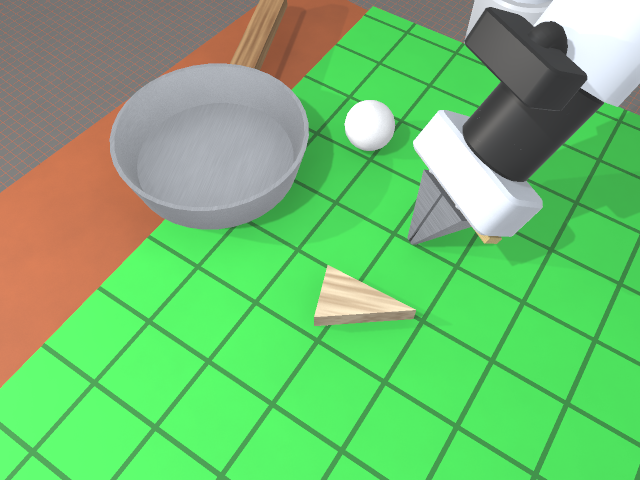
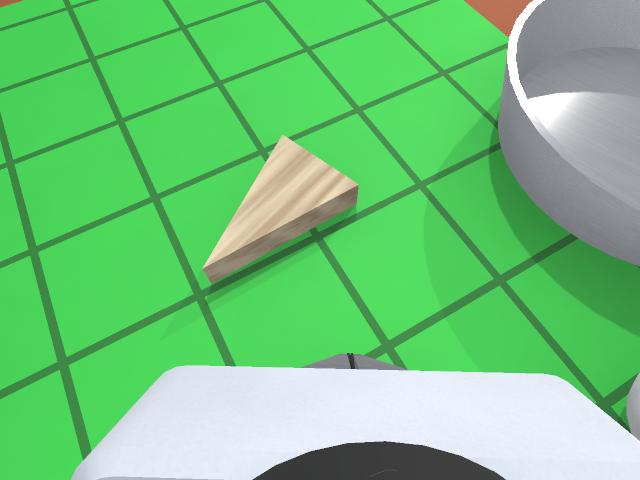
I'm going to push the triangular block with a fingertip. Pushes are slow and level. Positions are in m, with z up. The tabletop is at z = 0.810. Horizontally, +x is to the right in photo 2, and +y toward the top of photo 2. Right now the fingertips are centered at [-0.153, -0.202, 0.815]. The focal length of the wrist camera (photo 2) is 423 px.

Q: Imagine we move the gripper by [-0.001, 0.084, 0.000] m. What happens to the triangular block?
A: It slides, and turns counterclockwise by about 30° (seen from above).

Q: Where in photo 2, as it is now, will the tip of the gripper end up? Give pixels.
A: [341, 169]
